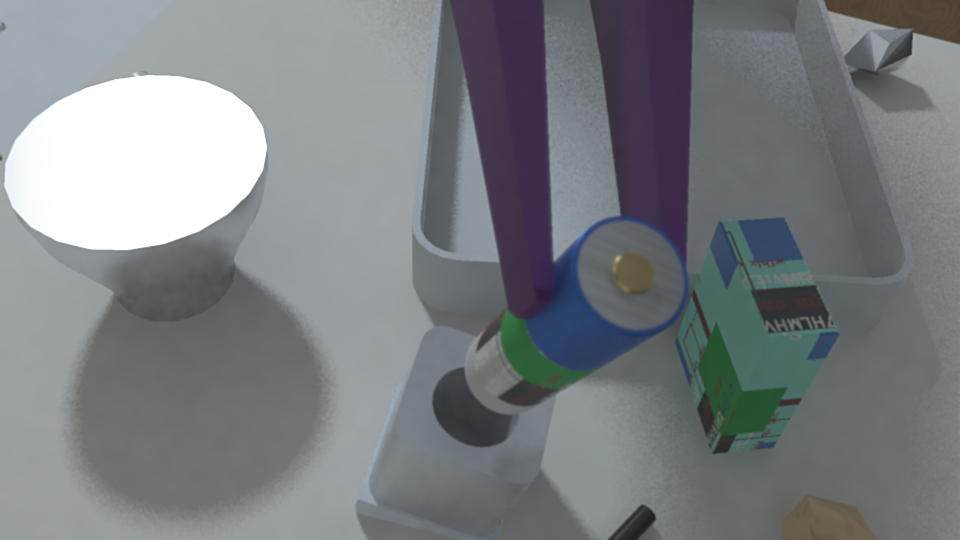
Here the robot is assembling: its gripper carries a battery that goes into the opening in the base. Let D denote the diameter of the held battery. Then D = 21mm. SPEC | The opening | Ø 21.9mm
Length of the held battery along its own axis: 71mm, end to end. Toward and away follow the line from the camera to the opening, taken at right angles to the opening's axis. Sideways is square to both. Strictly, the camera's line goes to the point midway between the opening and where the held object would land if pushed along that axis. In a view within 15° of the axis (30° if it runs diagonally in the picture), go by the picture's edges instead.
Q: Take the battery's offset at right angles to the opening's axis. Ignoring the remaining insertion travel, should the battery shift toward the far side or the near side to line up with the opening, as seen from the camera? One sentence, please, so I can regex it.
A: It should shift toward the near side.

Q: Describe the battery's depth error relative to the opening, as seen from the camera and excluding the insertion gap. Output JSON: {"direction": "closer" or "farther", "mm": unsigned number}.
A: {"direction": "farther", "mm": 3.8}

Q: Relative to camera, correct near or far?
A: Near

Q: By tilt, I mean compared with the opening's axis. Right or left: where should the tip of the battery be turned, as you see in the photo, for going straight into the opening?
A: right

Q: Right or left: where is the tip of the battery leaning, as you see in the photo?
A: left

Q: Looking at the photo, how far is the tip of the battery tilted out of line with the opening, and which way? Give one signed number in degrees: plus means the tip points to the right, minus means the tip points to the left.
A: -8°

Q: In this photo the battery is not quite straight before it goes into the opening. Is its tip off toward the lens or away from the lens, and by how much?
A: Away from the lens, 15°

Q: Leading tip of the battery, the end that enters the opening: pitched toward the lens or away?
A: Away

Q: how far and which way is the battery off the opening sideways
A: 2.3 mm right
